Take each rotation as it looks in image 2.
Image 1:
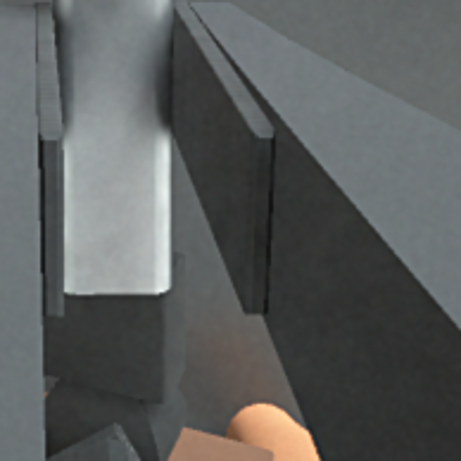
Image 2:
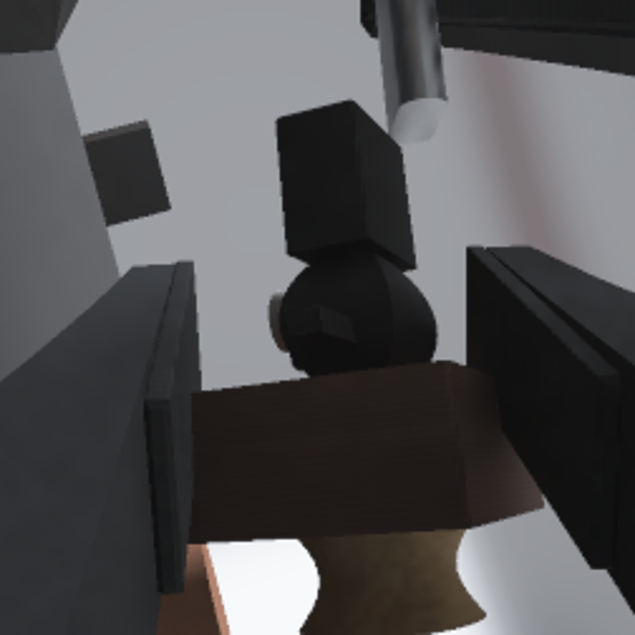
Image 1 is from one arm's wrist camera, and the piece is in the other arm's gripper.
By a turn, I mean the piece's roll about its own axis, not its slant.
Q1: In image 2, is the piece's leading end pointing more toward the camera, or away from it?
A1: Away
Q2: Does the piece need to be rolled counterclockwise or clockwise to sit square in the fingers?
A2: Clockwise
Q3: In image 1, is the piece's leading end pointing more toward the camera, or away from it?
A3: Toward
